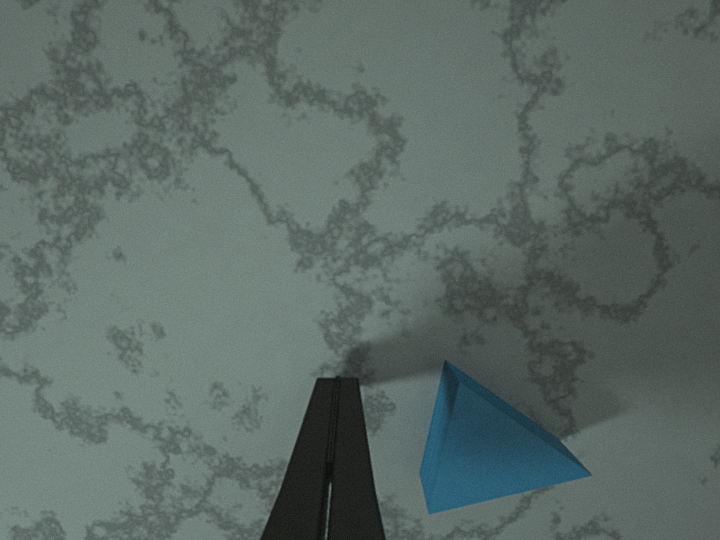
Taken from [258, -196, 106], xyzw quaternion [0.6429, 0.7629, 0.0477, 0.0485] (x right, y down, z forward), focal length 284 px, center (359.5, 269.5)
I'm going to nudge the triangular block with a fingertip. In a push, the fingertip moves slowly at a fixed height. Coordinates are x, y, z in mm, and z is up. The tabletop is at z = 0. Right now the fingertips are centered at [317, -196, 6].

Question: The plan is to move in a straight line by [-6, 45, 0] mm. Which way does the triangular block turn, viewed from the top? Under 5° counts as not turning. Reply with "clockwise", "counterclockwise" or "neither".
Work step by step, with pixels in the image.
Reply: The push goes from [338, 386] to [460, 390].
In the image, it goes mostly right.
The center of mass is at [483, 440]. Projected to the push's height, it's at [480, 435].
The push's line passes above the center of mass.
Pushing right, above the center of mass, turns it clockwise.
Answer: clockwise
